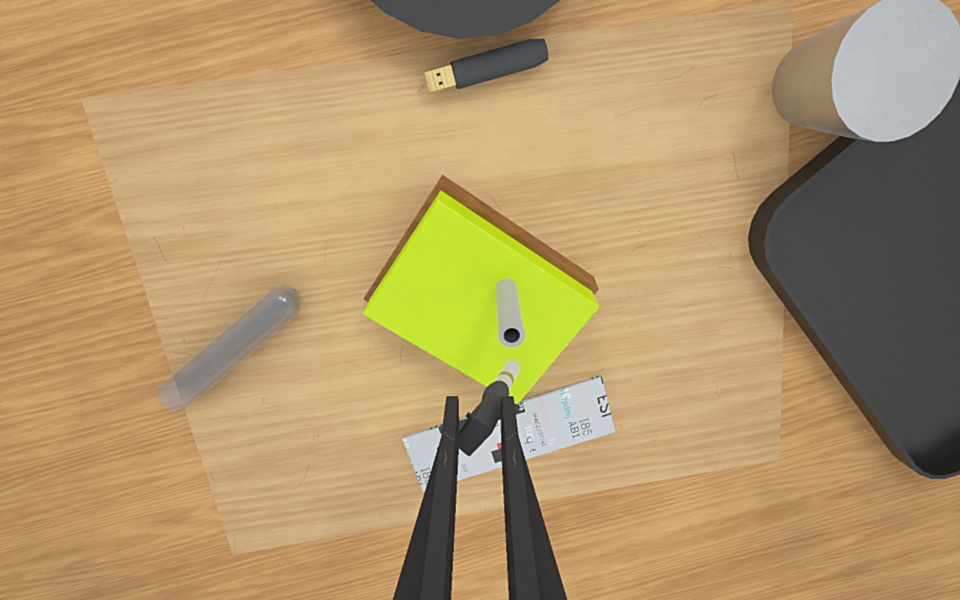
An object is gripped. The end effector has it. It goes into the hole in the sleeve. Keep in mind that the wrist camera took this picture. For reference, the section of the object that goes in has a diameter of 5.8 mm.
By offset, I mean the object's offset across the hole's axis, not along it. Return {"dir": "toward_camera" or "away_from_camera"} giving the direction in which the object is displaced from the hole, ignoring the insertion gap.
{"dir": "away_from_camera"}
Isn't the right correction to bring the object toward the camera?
Yes
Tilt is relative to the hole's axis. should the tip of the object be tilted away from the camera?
no
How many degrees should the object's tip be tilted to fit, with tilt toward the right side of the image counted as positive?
-19°
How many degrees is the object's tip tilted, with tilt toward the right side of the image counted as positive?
19°
